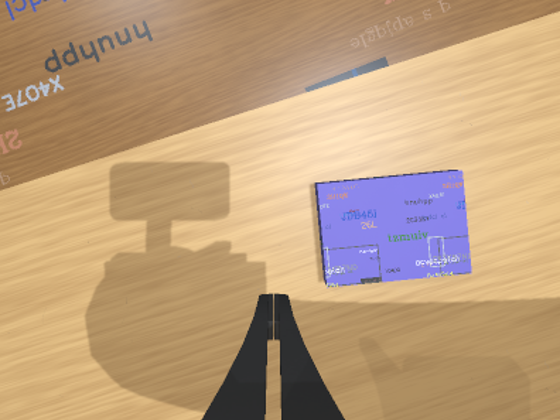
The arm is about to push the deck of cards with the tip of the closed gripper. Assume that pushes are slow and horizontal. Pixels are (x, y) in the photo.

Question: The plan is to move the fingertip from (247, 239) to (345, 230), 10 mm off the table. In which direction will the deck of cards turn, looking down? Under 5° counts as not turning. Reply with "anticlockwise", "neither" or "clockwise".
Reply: neither
